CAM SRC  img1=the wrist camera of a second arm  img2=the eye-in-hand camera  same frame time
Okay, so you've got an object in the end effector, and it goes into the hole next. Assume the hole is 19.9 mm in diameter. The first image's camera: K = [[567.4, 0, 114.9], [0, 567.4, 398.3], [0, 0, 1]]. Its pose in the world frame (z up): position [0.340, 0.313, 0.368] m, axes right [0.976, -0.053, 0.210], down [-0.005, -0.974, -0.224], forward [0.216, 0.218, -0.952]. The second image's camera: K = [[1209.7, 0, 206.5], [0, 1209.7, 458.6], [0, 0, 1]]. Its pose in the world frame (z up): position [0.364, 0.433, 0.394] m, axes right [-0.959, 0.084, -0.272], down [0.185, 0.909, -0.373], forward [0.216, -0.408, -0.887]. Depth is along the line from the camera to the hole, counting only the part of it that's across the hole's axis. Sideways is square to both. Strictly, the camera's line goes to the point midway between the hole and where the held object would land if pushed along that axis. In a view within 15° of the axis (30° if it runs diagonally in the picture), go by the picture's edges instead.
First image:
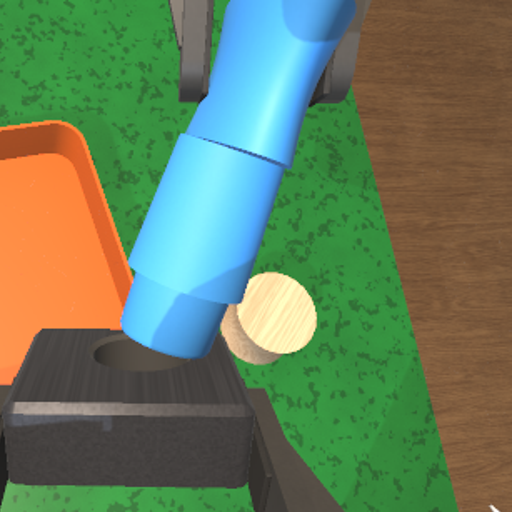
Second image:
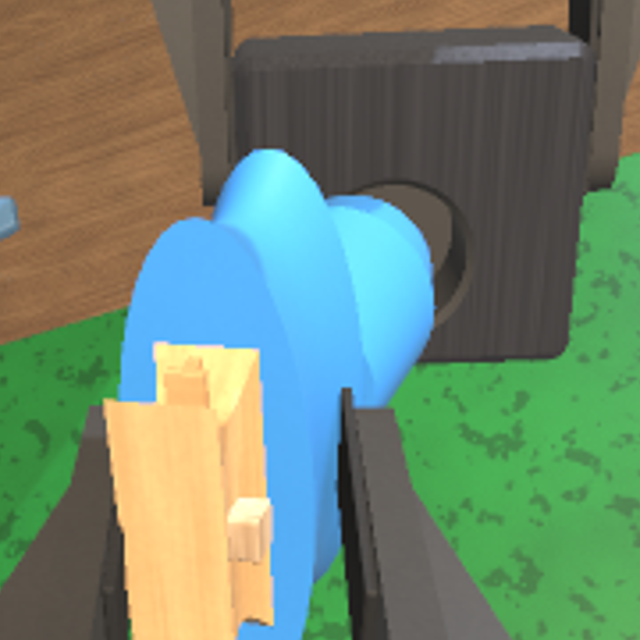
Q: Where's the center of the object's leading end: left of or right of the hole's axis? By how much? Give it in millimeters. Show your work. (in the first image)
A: Leading end at [163, 338], hole at [140, 350]
Gap along the axis ≈ 2.9 mm
Pushed straight in, it lands at [163, 351]
Its miss has a component of 22.5 px right
Scale that way ≈ 4.81 px/mm
Offset = 22.5 / 4.81 = 4.7 mm
=> 4.7 mm right
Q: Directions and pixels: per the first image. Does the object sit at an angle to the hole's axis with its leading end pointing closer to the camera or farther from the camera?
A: Closer
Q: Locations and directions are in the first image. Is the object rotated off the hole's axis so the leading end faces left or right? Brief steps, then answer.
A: Leading end at [163, 338]
50 mm back along its center line: [261, 71]
If it were straight, that would be at [175, 55]
The difference has a component of 88.4 px right
At about 5.99 px/mm, that's 88.4 / 5.99 = 14.8 mm
Its rear end leans asin(14.8 / 50) = 17° that way, so its leading end points left
=> Left
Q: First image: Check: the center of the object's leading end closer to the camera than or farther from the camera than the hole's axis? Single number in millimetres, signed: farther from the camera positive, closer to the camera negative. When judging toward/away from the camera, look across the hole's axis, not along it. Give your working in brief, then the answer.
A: The first image: leading end at [163, 338], hole at [140, 350]
The second image: leading end at [356, 267], hole at [390, 263]
Let g be the gap along the axis, d the offset away from the first image's camera, and s the offset to the right in the first image
s ≈ 4.7 mm
In the first image it looks 2.5 mm out along the axis: 0.93 g + 0.36 d - 0.01 s = 2.5
In the second image it looks -1.1 mm out along the axis: 0.33 g + 0.87 d - 0.37 s = -1.1
Solving: g = 2.9 mm, d = -0.4 mm
=> -0.4
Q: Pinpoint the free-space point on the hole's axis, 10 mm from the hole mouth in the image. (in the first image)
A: [141, 304]
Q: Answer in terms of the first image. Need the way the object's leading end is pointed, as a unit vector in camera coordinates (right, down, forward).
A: [-0.30, 0.86, 0.41]
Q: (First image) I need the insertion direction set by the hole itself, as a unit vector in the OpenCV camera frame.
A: [0.00, 0.90, 0.44]
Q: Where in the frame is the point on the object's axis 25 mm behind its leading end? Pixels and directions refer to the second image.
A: [308, 344]
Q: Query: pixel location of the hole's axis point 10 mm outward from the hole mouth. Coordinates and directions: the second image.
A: [399, 289]
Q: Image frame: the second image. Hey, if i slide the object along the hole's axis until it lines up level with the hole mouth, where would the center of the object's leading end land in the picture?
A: [354, 260]
